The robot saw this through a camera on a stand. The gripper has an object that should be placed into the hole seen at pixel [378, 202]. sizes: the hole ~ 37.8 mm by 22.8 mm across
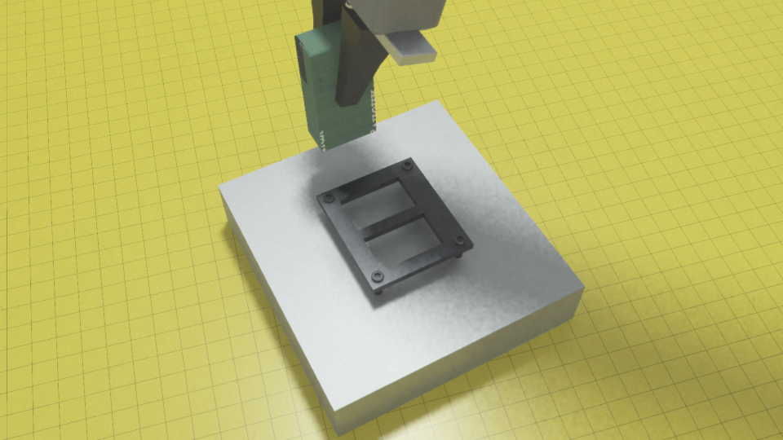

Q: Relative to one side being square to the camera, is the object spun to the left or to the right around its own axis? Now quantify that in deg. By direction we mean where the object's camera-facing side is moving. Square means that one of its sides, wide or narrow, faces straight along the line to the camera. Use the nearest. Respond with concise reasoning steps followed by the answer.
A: Across its tip, its midline runs from (316, 142) to (367, 122)
Square to the camera, that would run from (314, 134) to (370, 129)
So it's rolled about 22° to the right
So: Right, 22°
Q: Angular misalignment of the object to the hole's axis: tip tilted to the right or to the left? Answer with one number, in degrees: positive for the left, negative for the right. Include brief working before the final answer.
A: Tip at (342, 132)
50 mm back along its center line: (335, 64)
If it were straight, that would be at (337, 67)
The difference has a component of 2.2 px to the left
At about 1.91 px/mm, that's 2.2 / 1.91 = 1.2 mm
Its top leans asin(1.2 / 50) = 1° that way, so its tip points to the right
So: -1
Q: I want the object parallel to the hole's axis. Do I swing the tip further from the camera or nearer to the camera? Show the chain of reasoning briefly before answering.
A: If it were straight, the object would be seen about 42° from end-on
It's seen about 45° from end-on
Its top leans 45 - 42 = 3° further from the camera, so its tip points nearer to the camera
So: Further
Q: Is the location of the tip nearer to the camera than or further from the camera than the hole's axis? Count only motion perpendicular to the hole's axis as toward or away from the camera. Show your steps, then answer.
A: Tip at (342, 132), hole at (378, 202)
Gap along the axis ≈ 16.5 mm
Pushed straight in, it lands at (343, 151)
Its miss has a component of 53.2 px further from the camera
Scale that way ≈ 1.34 px/mm
Offset = 53.2 / 1.34 = 39.7 mm
So: Further
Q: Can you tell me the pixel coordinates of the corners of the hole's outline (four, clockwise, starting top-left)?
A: (339, 201), (398, 176), (417, 204), (357, 230)
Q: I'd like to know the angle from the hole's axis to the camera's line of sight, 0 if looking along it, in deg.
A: 37°
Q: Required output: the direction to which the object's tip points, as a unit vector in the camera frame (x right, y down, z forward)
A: [0.02, 0.63, 0.78]
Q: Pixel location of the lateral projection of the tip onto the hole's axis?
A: (378, 184)
